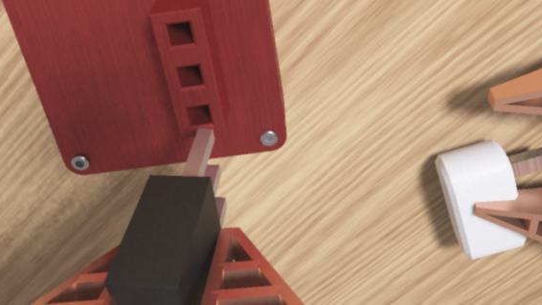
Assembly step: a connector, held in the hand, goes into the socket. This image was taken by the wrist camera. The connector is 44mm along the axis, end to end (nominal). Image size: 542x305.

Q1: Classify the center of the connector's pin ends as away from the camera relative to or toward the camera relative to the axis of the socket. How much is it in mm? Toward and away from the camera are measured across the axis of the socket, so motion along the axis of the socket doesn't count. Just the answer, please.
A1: Away, 19.9 mm
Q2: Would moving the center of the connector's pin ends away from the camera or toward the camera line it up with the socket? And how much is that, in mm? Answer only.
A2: Toward, 19.9 mm
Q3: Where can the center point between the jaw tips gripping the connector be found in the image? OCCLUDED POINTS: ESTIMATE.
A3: [187, 243]
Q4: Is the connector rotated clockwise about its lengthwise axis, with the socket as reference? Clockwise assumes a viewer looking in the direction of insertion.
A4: Yes
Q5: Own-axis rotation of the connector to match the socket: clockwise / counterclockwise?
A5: Counterclockwise
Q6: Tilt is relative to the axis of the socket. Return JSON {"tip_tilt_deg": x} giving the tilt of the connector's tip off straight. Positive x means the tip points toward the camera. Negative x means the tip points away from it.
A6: {"tip_tilt_deg": 9}
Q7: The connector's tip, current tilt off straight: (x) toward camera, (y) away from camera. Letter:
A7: x
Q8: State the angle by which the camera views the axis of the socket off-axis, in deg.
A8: 29°
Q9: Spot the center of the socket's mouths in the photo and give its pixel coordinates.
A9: [189, 77]
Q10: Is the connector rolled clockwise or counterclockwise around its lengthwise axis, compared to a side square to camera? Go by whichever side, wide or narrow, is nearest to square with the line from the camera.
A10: Counterclockwise
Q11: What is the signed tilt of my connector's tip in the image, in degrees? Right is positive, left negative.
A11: 6°
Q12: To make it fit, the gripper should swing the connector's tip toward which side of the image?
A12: Left
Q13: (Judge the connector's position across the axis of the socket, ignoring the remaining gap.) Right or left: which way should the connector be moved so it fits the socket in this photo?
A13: left
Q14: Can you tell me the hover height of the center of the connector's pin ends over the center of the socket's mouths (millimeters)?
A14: 9.6 mm
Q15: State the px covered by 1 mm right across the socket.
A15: 3.9
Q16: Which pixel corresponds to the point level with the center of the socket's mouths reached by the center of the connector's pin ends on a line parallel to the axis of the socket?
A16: [216, 147]
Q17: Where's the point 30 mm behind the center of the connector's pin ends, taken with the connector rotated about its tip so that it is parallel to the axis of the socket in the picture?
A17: [201, 263]
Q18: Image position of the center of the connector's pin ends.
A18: [213, 169]
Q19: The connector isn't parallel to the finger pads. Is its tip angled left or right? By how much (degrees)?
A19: Right, 9°
